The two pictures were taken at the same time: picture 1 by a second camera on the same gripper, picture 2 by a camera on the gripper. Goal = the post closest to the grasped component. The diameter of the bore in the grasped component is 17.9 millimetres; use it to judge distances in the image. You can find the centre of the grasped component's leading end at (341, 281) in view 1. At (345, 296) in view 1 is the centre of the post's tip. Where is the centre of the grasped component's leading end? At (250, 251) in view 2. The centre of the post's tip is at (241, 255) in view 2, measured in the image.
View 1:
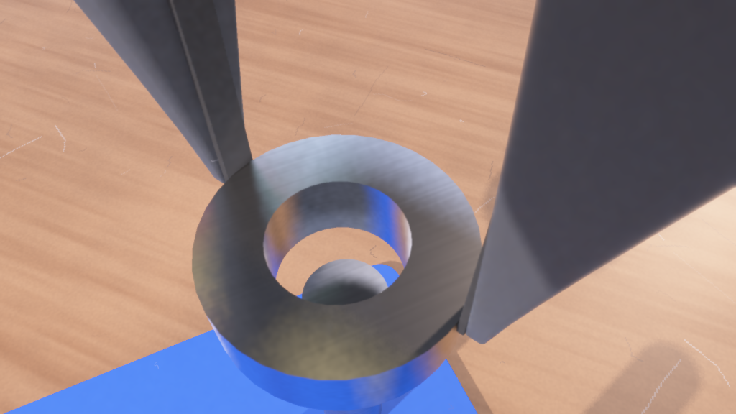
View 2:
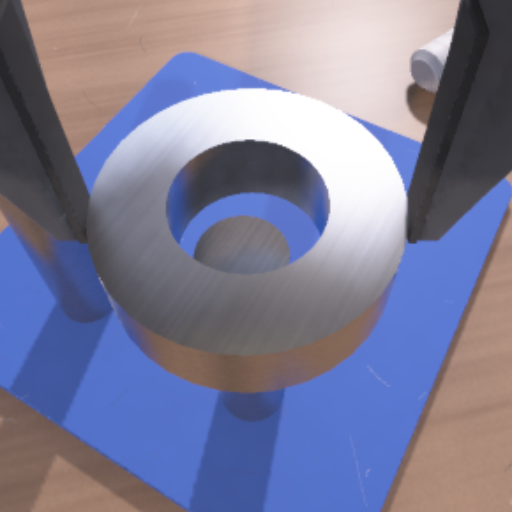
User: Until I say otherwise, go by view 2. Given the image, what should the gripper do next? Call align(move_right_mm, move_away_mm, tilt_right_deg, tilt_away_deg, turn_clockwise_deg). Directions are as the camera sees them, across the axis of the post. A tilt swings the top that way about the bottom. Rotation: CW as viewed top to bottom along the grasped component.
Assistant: align(-1.2, 0.8, 0, 0, 0)
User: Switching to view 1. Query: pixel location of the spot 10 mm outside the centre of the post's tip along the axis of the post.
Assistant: (343, 259)
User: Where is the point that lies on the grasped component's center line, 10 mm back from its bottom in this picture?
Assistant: (337, 241)
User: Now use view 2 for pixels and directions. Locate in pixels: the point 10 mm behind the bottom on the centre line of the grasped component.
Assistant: (248, 205)
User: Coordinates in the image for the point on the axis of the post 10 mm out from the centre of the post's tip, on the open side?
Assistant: (238, 210)
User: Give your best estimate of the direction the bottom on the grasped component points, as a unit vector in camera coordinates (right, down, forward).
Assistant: [0.00, 0.60, 0.80]
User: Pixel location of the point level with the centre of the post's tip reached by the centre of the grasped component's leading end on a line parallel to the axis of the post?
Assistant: (251, 260)
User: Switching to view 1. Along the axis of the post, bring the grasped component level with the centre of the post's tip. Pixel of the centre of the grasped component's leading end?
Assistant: (341, 288)
